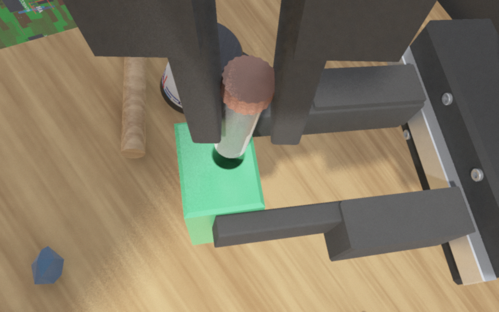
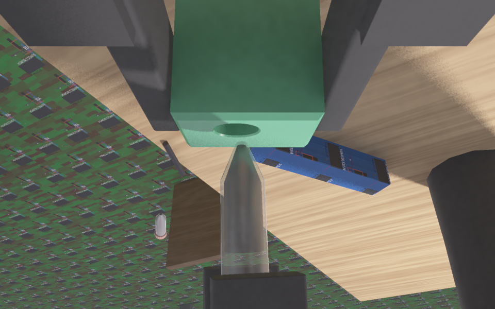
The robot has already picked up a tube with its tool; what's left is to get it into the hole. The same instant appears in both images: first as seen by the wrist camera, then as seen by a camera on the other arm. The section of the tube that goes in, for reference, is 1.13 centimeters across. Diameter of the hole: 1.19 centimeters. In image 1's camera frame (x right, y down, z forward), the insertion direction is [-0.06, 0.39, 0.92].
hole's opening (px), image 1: (228, 153)
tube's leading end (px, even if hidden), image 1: (227, 153)
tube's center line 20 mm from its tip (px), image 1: (234, 130)
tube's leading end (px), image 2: (241, 143)
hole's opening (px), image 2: (236, 130)
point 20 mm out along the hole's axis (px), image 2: (235, 207)
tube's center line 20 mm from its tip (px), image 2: (243, 219)
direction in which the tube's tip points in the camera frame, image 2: [-0.03, -0.94, 0.33]
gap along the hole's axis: 3.2 mm
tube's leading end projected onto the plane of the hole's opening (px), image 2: (241, 131)
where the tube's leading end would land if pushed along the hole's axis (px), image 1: (227, 157)

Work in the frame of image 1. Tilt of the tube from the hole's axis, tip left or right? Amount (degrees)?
6° left

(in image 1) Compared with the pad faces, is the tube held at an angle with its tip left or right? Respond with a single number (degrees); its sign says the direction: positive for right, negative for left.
-8

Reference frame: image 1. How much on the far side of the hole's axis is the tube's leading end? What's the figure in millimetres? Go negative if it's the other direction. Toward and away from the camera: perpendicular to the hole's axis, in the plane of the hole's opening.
-1.4

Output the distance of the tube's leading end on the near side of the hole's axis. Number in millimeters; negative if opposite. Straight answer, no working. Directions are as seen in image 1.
1.4

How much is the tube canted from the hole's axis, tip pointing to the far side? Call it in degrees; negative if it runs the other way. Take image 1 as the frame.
1

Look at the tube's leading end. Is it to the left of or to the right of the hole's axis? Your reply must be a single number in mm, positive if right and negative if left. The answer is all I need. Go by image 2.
1.4

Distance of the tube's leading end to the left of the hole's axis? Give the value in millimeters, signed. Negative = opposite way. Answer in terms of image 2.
-1.4
